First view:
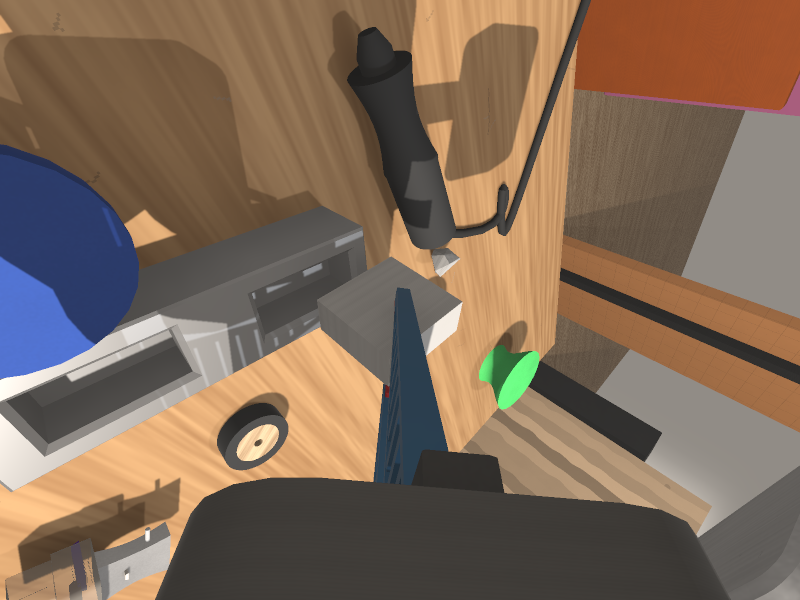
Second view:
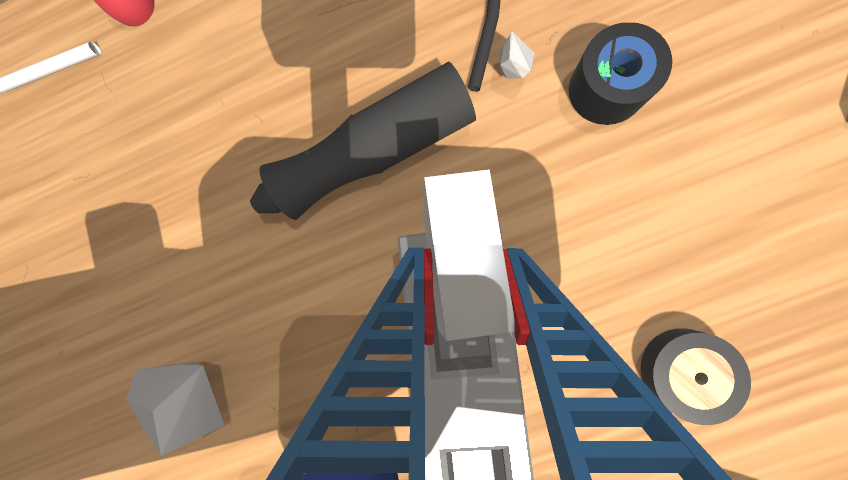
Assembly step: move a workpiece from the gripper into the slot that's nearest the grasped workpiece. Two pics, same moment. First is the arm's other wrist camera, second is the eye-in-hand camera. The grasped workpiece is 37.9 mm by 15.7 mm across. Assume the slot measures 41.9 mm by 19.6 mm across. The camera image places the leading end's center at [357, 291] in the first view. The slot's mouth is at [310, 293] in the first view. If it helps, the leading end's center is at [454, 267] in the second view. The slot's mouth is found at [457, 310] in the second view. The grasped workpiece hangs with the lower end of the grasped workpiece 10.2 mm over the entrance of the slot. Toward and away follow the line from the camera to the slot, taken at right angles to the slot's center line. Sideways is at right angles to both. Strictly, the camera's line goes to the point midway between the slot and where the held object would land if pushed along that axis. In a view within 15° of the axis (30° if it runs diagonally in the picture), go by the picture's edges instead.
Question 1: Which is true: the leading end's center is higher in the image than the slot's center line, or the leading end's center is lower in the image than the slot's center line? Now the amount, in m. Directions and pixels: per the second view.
Higher, 0.015 m
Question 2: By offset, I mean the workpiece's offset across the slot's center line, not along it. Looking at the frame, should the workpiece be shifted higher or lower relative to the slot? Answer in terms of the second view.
Lower
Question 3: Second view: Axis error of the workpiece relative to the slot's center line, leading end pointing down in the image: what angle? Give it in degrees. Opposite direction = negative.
5
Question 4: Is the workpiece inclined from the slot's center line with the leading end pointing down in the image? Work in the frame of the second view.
Yes
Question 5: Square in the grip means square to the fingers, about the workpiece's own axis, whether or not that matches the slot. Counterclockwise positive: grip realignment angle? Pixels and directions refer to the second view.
-8°
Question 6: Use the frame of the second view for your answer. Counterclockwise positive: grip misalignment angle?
+8°
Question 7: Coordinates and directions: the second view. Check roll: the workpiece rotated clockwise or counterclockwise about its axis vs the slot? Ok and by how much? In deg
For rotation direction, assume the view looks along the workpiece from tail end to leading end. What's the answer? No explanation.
Counterclockwise, 1 deg
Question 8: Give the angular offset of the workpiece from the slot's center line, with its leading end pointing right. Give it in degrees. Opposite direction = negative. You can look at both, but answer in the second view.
-8
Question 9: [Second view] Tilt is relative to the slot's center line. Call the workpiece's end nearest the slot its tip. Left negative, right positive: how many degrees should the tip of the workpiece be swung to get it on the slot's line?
8°
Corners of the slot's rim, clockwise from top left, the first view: [254, 295], [350, 253], [355, 292], [267, 337]
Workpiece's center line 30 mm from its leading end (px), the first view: [412, 332]
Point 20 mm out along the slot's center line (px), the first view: [339, 316]
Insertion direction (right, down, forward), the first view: [-0.66, -0.43, 0.61]
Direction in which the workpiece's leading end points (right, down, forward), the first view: [-0.72, -0.50, 0.48]
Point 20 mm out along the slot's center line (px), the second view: [454, 318]
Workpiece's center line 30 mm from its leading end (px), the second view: [465, 255]
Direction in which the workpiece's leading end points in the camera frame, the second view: [-0.01, 0.17, 0.99]
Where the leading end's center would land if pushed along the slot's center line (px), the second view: [455, 267]
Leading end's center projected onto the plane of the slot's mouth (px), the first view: [342, 281]
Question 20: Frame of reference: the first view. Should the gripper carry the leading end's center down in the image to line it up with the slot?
Yes
